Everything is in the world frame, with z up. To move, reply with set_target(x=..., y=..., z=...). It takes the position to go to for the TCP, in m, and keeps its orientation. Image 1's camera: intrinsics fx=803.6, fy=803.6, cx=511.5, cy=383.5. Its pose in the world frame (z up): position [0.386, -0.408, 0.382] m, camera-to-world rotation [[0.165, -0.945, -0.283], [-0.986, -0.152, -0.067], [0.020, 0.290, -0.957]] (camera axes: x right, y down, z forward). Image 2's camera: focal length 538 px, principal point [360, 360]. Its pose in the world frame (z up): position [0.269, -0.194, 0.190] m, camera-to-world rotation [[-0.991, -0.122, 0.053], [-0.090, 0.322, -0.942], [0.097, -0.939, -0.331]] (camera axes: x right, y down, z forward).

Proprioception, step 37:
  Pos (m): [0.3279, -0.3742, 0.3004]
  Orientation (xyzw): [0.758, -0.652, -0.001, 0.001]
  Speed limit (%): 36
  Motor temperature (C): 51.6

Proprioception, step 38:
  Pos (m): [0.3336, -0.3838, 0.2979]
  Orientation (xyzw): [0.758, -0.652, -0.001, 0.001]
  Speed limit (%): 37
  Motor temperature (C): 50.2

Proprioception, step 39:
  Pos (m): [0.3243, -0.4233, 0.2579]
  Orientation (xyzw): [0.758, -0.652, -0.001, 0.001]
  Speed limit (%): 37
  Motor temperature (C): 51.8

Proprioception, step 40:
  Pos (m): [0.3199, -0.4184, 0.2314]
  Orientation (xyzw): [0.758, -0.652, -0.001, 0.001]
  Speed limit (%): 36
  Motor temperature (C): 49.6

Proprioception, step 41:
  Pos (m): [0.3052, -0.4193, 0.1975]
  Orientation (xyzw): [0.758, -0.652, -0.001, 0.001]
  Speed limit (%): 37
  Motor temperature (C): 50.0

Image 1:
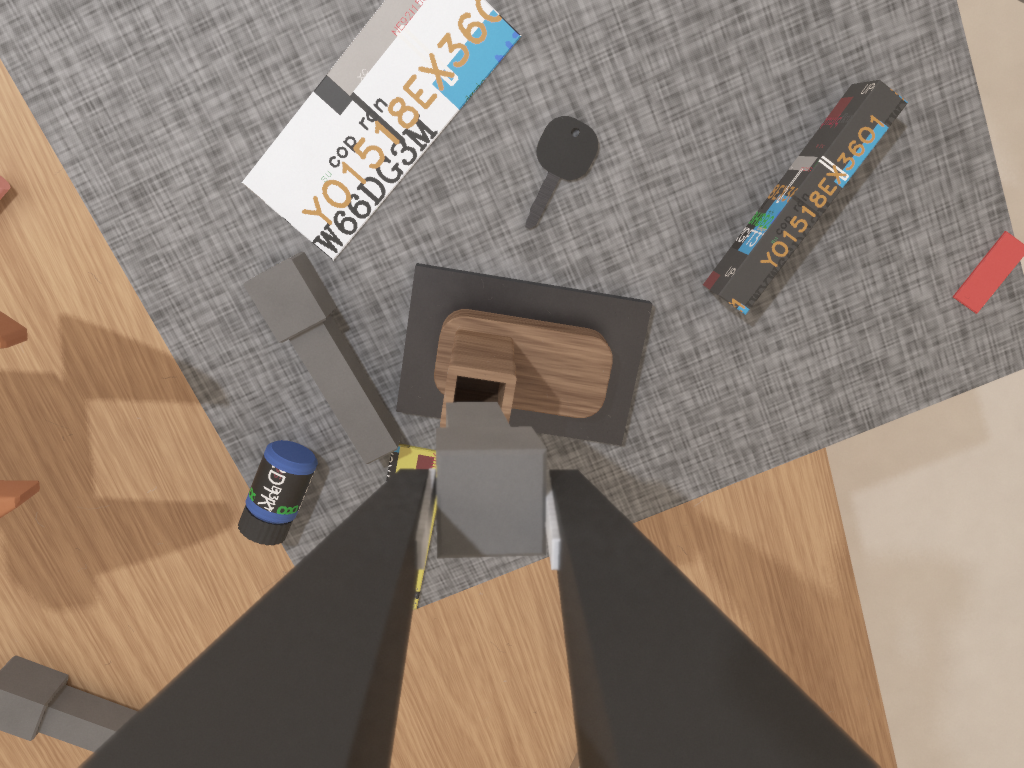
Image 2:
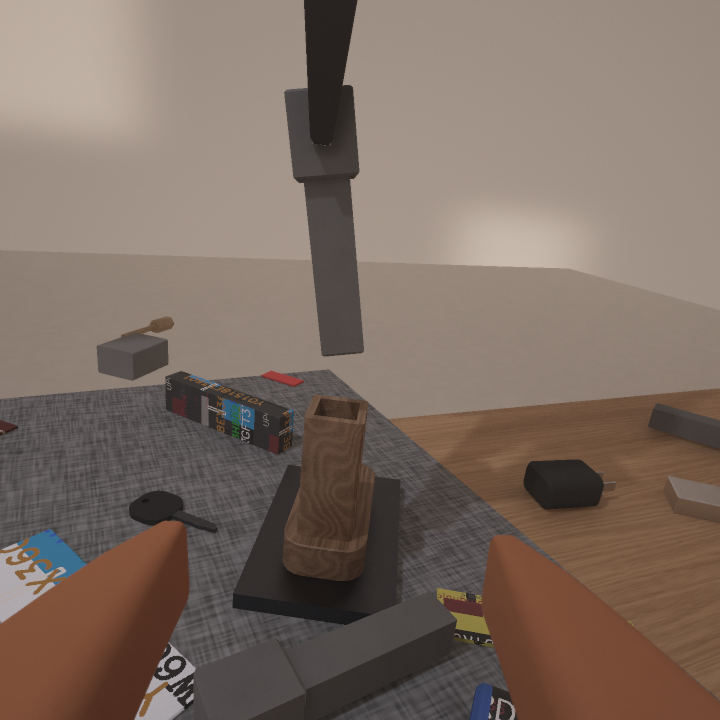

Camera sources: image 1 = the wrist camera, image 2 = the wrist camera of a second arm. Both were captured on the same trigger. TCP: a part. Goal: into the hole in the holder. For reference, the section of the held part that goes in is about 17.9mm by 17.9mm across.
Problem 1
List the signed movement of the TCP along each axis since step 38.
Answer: [-0.0284, -0.0355, -0.1004]
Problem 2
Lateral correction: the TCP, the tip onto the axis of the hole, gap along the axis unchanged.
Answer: set_target(x=0.3050, y=-0.4210, z=0.1975)
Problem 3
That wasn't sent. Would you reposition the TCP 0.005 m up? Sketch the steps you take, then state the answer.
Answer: Now at [0.3052, -0.4193, 0.1975]
Move by [0.0000, 0.0000, 0.0050]
x: 0.3052 + 0.0000 = 0.3052
y: -0.4193 + 0.0000 = -0.4193
z: 0.1975 + 0.0050 = 0.2025
So: set_target(x=0.3052, y=-0.4193, z=0.2025)
